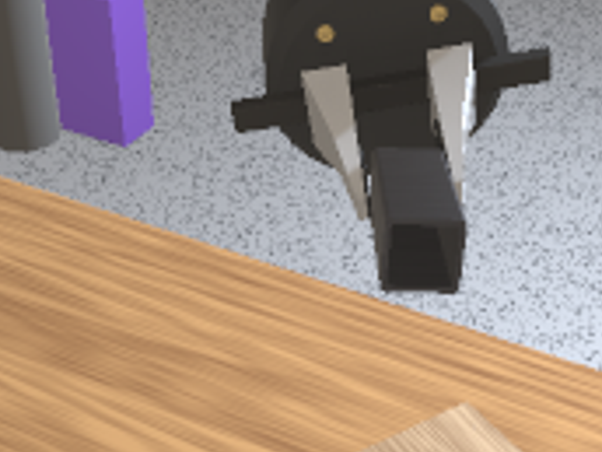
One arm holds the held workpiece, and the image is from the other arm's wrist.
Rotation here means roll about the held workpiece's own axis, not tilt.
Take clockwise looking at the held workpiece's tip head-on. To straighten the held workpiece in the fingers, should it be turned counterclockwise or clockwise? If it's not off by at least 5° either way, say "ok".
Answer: Counterclockwise
